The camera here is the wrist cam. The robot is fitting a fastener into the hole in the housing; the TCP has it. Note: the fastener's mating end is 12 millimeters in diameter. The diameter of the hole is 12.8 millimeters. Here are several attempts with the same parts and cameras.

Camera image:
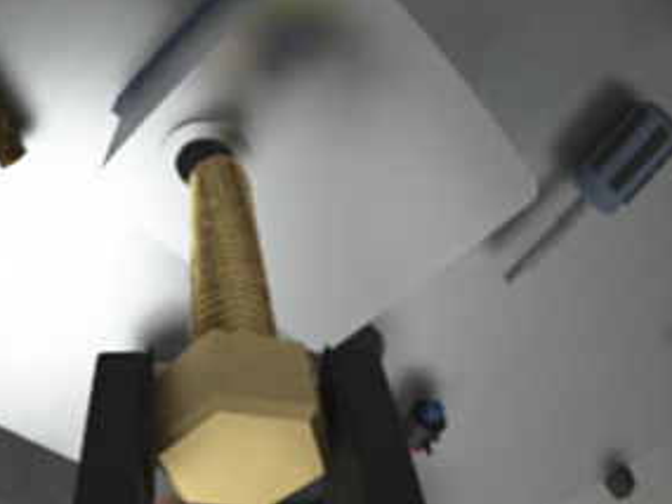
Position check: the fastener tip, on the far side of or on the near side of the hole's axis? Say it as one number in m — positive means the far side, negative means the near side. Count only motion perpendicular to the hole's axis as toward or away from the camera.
-0.0001
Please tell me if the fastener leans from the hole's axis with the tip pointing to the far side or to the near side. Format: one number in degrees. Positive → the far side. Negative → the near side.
2
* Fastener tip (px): [219, 181]
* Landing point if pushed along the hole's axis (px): [219, 164]
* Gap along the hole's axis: 0.0081 m

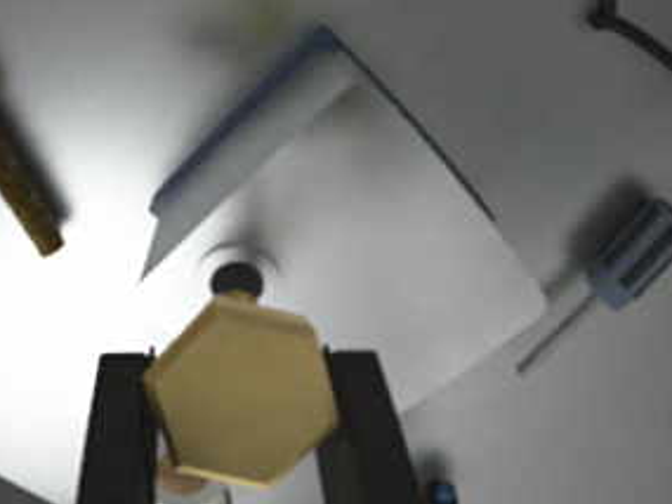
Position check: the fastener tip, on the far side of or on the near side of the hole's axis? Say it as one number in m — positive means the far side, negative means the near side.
0.0024
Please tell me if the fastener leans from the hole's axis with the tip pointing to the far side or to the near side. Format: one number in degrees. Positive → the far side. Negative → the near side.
28
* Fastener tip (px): [235, 316]
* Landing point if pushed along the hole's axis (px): [236, 293]
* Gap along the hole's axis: 0.0091 m

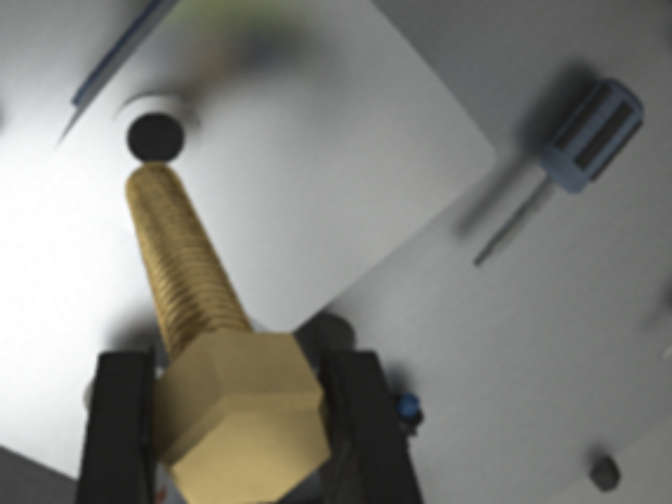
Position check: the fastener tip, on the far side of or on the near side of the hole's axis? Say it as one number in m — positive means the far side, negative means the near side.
0.0054
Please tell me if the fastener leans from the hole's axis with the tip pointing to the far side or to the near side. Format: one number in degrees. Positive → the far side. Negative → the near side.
3
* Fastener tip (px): [152, 187]
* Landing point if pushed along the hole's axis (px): [155, 162]
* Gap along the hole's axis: 0.0128 m

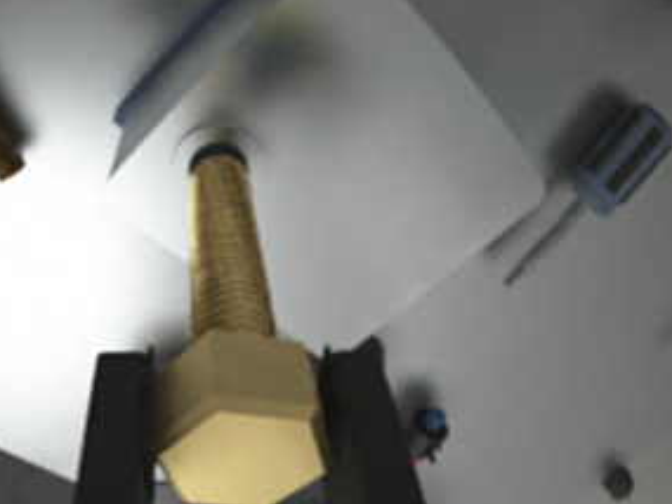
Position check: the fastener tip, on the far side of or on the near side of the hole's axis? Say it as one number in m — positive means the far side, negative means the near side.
0.0000
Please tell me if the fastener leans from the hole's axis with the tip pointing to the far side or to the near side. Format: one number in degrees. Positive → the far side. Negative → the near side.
0
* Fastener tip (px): [219, 181]
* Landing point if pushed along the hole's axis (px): [218, 169]
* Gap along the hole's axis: 0.0060 m

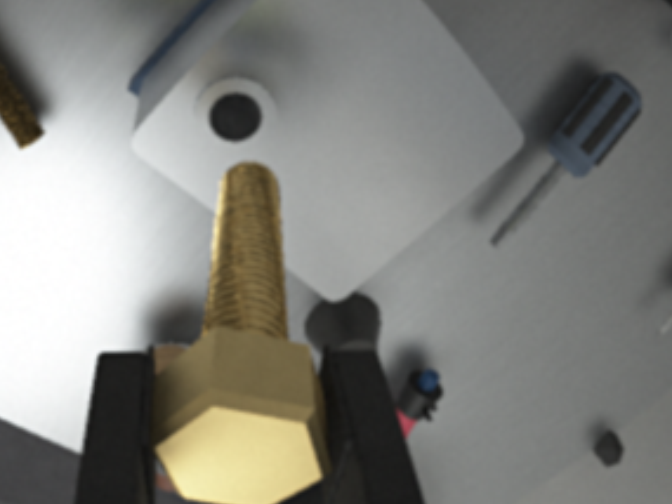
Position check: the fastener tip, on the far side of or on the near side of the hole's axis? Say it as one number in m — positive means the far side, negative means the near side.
0.0056
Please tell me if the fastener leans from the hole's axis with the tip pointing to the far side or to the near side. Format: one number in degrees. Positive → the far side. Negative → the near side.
2
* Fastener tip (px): [250, 186]
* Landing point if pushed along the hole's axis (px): [236, 139]
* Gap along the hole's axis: 0.0268 m

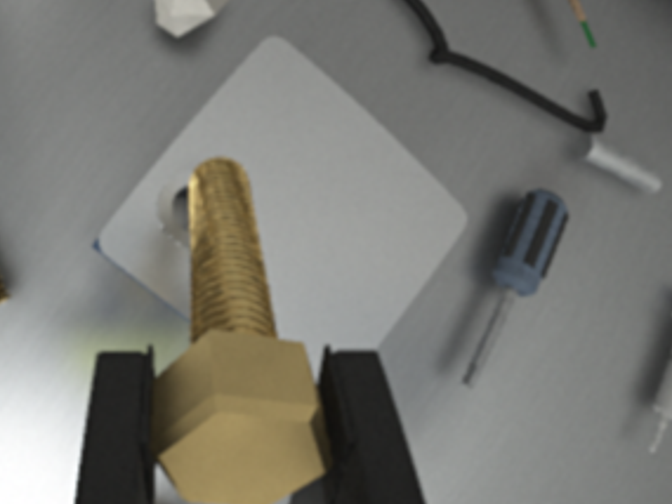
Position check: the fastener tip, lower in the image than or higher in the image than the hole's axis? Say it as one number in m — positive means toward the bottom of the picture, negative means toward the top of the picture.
-0.0033
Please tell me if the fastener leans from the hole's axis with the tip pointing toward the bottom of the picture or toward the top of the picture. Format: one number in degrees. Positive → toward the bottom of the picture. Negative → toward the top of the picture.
-32
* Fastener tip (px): [219, 181]
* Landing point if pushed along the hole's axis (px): [199, 195]
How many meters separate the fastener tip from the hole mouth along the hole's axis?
Unclear when looking along the axis: probably 0.0220 to 0.0380 m. A look from the side would help.

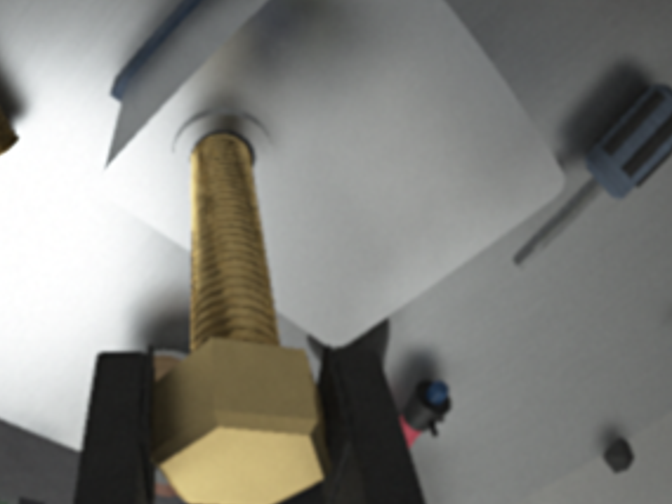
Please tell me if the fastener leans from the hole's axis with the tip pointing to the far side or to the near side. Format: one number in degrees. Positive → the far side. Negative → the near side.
0
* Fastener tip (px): [220, 159]
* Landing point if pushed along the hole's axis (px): [220, 159]
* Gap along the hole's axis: 0.0002 m

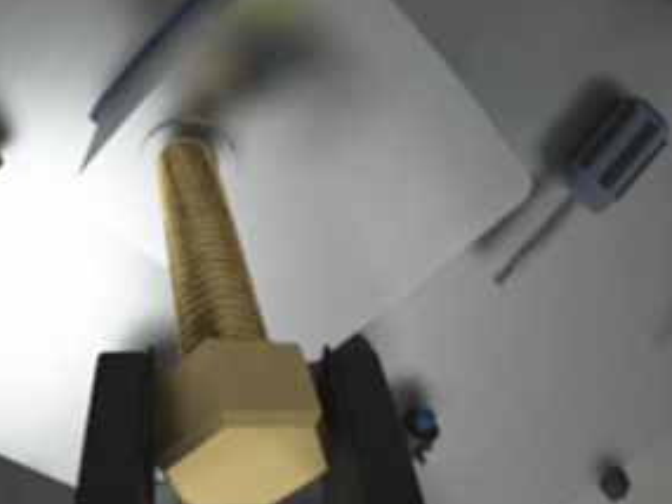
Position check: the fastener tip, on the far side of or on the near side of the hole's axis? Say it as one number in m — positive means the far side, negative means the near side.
-0.0023
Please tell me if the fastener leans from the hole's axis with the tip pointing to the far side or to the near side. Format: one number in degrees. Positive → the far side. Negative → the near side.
-4
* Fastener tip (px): [185, 163]
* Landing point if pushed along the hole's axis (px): [185, 156]
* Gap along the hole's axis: 0.0035 m
